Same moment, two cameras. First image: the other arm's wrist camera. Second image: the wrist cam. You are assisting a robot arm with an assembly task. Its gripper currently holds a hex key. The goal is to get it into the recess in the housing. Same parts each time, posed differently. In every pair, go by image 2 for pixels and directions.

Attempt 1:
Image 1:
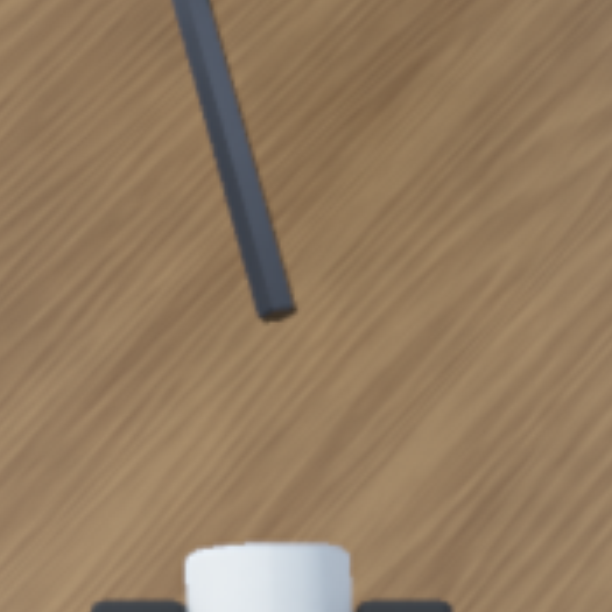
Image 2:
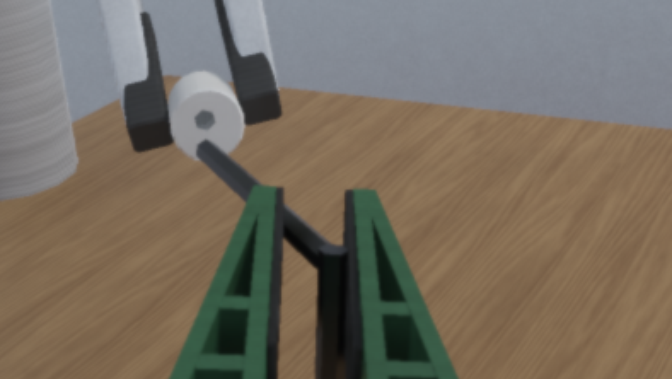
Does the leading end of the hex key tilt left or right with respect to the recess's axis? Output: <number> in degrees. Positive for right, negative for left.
-13

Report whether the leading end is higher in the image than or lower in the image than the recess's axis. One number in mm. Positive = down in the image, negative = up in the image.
-0.1

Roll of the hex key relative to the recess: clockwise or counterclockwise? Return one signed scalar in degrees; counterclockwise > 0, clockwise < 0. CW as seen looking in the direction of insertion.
-16

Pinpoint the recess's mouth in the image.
(205, 120)

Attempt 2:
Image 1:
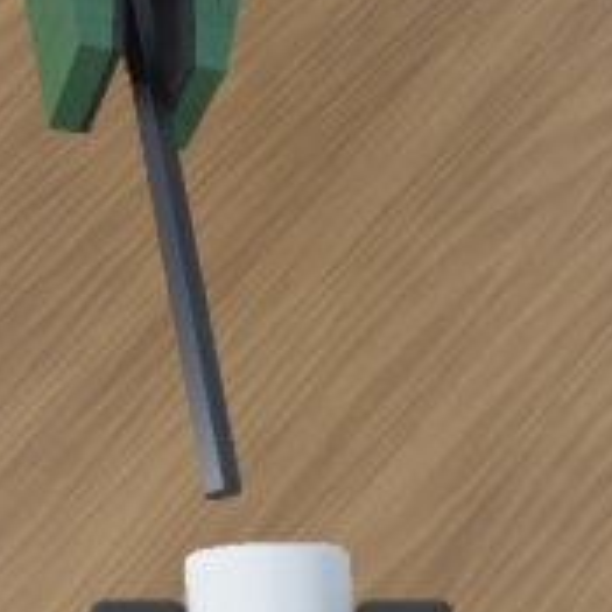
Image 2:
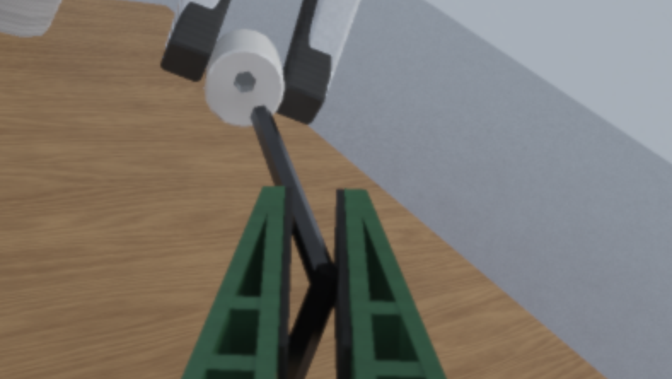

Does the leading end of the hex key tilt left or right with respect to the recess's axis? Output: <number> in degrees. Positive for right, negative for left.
-7

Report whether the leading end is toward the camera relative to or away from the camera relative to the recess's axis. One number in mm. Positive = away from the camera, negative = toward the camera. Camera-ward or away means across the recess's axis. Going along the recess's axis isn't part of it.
4.3

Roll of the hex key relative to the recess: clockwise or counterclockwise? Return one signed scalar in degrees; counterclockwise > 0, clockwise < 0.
0

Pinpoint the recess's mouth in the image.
(244, 82)

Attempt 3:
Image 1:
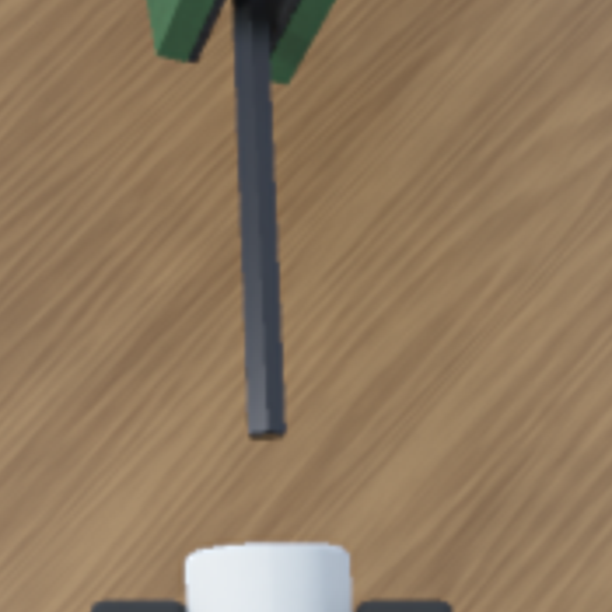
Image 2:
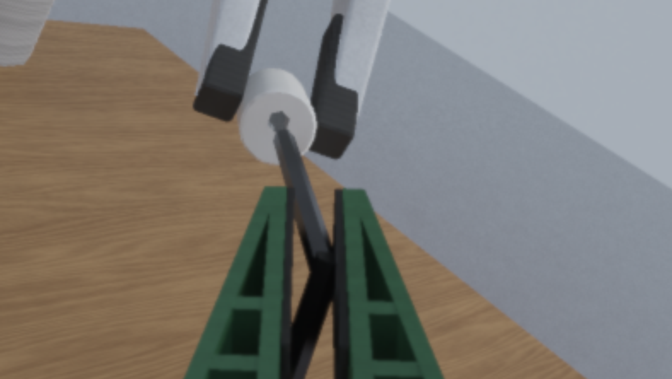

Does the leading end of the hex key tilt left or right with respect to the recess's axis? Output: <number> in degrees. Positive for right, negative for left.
0

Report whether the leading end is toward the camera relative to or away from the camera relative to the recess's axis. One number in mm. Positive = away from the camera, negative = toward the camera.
0.0

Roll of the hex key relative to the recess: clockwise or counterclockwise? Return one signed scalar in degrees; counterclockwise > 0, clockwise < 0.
0

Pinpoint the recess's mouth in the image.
(278, 121)

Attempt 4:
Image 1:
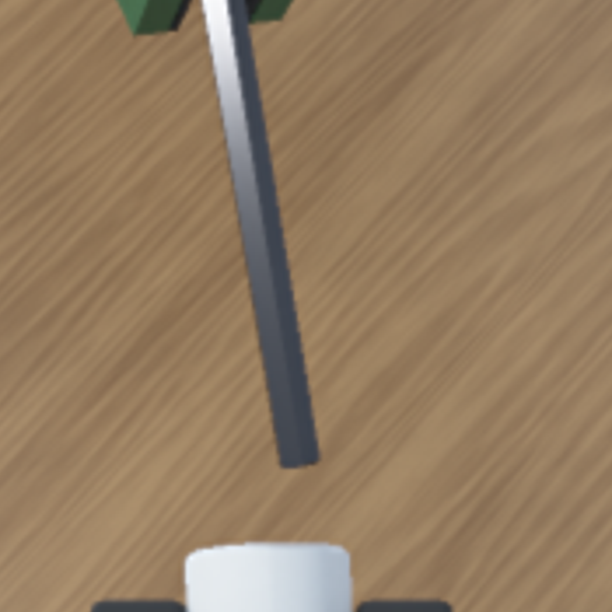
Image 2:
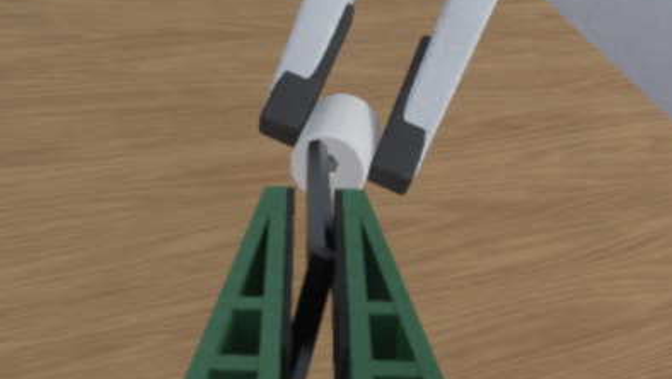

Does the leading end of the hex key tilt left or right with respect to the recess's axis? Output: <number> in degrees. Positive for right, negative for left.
-7

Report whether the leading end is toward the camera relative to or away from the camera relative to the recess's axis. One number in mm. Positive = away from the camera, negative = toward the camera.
-5.6

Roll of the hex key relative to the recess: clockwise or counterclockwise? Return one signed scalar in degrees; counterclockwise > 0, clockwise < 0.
3

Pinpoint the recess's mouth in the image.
(327, 163)
